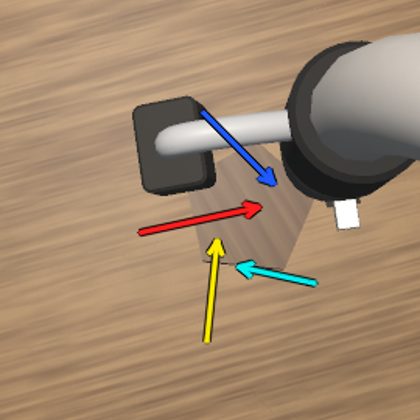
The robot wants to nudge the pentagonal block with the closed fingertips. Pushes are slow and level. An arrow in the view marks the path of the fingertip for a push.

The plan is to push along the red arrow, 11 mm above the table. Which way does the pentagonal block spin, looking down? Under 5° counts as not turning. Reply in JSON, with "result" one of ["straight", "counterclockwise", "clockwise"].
{"result": "straight"}
